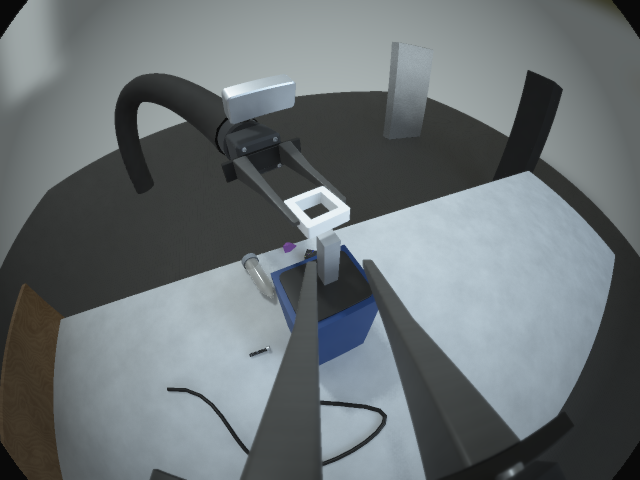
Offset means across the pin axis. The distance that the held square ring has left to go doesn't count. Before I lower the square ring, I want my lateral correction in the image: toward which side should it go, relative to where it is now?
The right.
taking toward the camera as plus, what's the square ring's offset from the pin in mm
-15 mm
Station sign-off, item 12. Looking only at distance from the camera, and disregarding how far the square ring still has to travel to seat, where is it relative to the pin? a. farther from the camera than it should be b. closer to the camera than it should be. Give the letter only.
a
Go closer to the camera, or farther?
Closer.
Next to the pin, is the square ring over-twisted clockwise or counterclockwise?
counterclockwise
